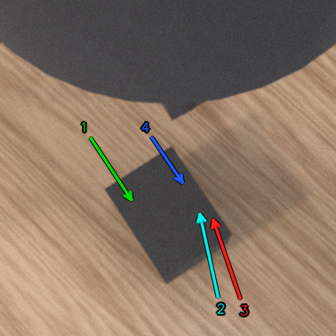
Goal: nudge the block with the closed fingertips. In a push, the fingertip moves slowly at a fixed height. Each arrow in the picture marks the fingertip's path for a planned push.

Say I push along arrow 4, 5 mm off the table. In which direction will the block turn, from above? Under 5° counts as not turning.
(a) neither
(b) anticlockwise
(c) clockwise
c
